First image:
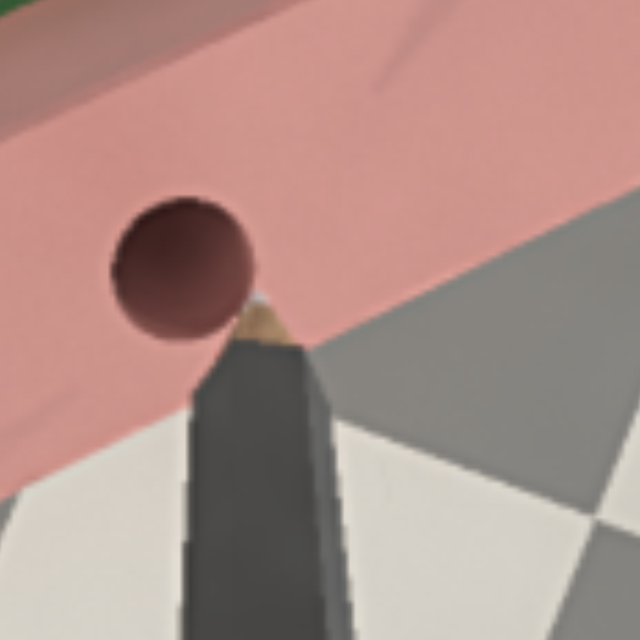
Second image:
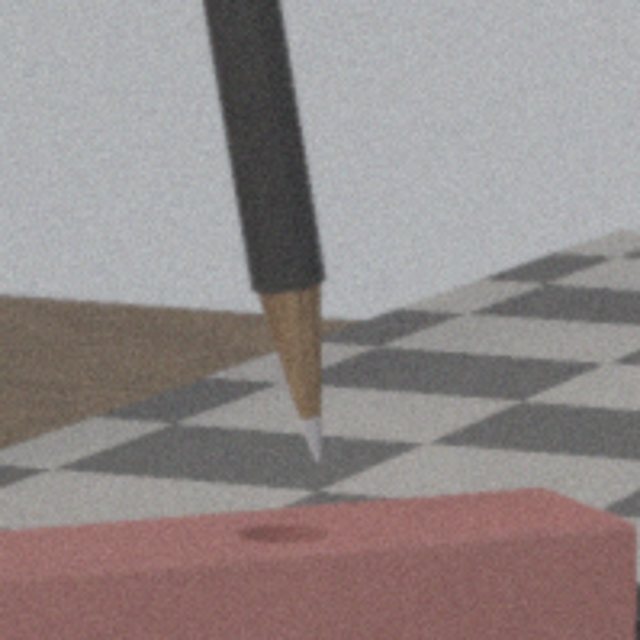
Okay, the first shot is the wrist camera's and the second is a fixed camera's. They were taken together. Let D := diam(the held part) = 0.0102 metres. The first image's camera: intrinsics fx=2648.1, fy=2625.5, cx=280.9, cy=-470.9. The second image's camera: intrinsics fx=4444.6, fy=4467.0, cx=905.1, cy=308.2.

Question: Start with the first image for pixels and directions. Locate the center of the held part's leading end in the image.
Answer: (257,297)
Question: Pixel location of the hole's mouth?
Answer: (183,269)
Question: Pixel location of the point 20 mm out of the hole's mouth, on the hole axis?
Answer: (223,336)
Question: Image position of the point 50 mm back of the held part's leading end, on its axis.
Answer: (265,550)
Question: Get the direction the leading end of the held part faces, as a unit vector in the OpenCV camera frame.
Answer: [-0.02, -0.02, 1.00]
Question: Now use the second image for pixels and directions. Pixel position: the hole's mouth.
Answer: (284,533)
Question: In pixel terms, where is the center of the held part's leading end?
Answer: (318,459)
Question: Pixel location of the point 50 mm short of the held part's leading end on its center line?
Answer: (257,94)
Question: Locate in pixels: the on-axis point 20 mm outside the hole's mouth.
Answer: (285,386)
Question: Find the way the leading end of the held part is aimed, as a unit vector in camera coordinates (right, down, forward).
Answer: [0.13, 0.97, 0.21]
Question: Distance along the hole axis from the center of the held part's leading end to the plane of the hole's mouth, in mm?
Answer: 10.1 mm
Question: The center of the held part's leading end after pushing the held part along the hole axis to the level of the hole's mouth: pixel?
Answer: (317,533)
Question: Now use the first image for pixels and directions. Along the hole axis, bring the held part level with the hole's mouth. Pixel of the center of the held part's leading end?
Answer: (236,265)
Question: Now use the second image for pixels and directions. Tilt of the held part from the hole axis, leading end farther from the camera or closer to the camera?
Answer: farther
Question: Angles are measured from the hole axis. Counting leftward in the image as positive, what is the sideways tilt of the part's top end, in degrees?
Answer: 9.7°
